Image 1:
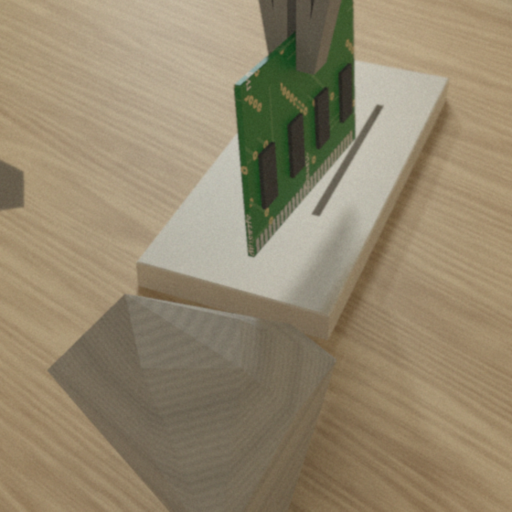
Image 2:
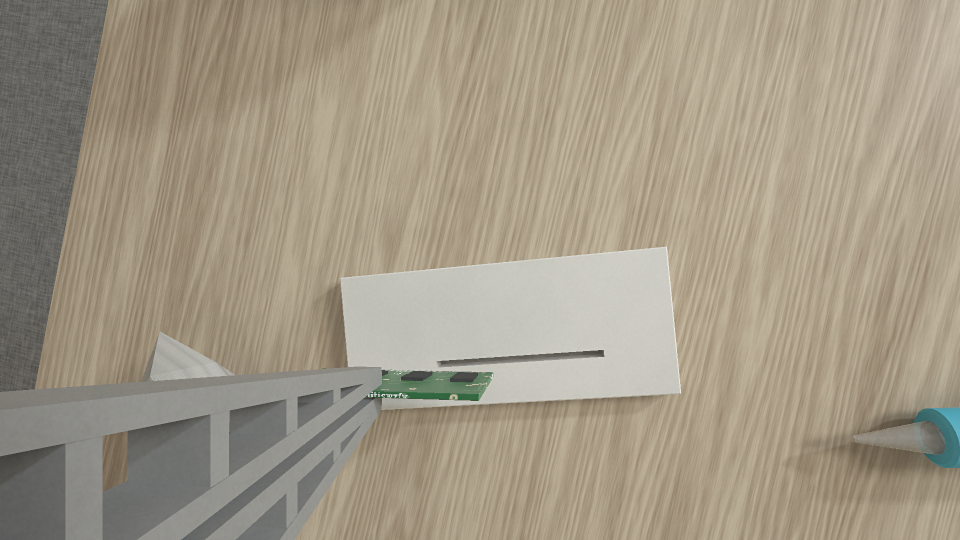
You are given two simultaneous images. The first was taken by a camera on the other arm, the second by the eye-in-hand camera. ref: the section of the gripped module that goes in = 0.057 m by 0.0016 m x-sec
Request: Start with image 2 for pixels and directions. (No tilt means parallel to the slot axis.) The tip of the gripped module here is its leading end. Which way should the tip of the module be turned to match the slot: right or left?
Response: Right
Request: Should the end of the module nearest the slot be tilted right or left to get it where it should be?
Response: right
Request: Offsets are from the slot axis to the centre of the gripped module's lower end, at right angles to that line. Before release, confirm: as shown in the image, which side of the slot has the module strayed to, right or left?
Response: Left
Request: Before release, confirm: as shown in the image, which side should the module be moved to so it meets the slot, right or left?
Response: Right
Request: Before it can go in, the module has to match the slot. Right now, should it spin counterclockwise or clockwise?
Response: counterclockwise
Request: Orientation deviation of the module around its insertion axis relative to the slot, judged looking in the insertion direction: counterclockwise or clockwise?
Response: clockwise
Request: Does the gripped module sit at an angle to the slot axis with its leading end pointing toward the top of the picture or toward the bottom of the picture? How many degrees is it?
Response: Down, 5 degrees
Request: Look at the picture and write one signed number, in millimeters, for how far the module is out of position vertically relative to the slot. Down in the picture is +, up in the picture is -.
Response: +3.2 mm
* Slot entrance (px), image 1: [350, 155]
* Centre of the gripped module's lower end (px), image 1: [306, 192]
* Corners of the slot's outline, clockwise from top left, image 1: [376, 104], [384, 105], [319, 216], [311, 214]
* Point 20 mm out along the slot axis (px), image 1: [354, 93]
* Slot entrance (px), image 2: [518, 359]
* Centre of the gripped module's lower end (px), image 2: [407, 372]
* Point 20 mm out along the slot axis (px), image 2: [514, 371]
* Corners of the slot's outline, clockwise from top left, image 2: [436, 361], [603, 349], [603, 356], [437, 367]
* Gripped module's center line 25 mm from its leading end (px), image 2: [383, 383]
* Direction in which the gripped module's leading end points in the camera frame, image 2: [0.11, 0.09, 0.99]
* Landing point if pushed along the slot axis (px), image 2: [417, 365]
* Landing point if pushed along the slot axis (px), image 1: [305, 231]
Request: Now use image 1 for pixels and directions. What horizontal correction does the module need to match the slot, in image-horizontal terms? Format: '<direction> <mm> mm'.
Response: right 10.8 mm
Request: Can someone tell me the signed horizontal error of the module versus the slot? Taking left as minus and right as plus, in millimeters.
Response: -10.8 mm
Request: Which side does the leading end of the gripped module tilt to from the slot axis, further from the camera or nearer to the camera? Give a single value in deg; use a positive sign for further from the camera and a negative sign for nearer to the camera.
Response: -4
